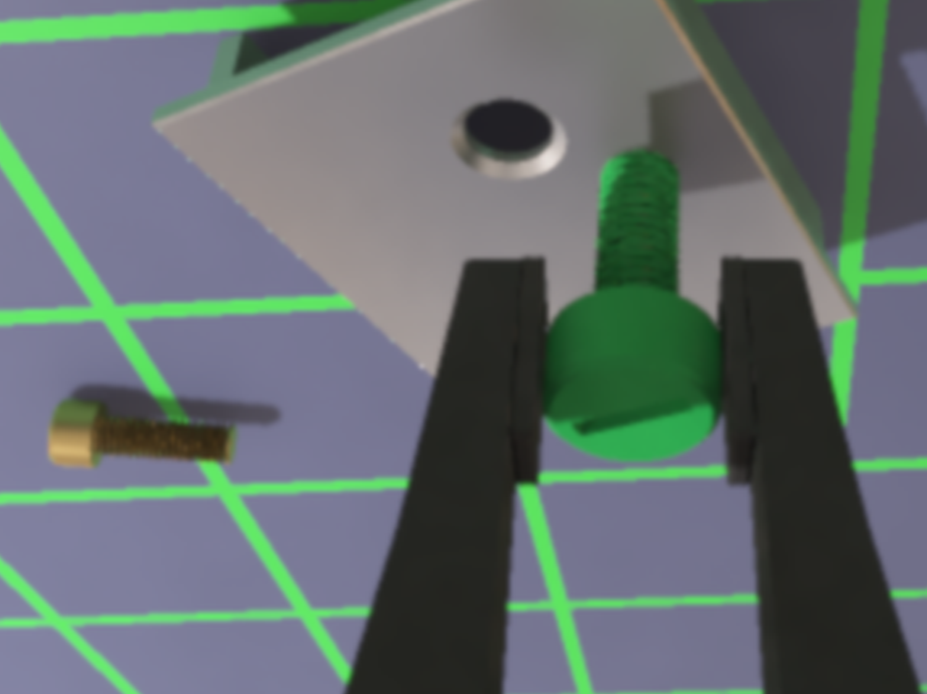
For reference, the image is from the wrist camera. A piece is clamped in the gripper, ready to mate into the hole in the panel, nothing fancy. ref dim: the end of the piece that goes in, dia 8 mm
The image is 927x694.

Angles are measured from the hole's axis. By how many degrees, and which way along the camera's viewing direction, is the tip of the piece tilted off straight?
3° away from the camera
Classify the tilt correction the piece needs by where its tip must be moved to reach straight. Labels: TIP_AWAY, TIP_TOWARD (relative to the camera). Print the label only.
TIP_TOWARD
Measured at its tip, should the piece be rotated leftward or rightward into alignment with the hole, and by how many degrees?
Leftward, 2°
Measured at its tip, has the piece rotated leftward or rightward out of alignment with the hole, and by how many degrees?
Rightward, 2°
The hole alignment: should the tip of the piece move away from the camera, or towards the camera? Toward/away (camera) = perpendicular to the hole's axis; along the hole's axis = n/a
towards
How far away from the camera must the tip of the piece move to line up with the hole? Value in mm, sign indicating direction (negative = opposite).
-4
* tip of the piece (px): (640, 177)
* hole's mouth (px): (508, 140)
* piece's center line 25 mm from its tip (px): (632, 386)
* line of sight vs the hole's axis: 47°
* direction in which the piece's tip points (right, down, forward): [0.03, -0.76, 0.65]
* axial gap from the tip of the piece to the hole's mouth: 0 mm
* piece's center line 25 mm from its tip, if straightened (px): (642, 394)
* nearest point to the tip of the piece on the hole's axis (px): (507, 143)
